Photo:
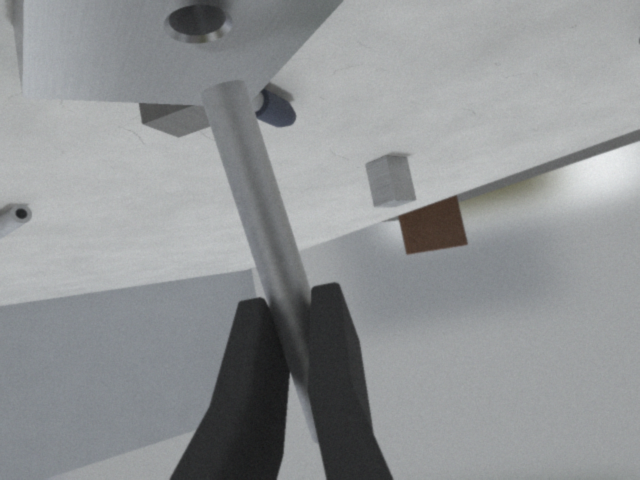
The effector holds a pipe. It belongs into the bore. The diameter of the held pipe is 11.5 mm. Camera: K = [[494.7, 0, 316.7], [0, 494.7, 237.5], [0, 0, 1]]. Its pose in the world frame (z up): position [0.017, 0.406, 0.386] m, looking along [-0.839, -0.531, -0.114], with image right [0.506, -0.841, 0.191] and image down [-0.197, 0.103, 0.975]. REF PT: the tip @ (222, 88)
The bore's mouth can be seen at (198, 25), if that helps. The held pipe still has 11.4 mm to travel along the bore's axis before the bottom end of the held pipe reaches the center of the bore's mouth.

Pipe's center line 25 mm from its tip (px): (254, 186)
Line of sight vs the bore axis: 59°
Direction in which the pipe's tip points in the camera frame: [-0.30, -0.95, -0.09]
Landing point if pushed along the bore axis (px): (215, 45)
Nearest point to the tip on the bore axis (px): (206, 72)
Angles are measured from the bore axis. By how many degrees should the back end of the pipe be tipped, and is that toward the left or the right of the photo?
8°, toward the left.
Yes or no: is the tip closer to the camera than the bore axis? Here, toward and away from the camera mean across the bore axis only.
No
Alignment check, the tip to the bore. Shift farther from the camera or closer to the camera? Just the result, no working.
Closer
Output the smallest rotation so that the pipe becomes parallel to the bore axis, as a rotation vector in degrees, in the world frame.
[-12, 7, 0]
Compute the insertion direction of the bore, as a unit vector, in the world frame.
[0.00, 0.00, -1.00]
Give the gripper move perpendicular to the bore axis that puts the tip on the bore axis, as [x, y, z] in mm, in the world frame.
[7.6, 6.6, 0.0]
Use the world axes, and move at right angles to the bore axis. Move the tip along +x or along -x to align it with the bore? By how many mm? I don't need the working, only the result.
7.6 mm +x
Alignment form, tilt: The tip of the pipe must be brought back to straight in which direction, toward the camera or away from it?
The tip must be brought back 11° away from the camera.
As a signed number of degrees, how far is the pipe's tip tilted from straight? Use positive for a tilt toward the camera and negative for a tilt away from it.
+11°
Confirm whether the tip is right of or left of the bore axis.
Right
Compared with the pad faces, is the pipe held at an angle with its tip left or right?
Left
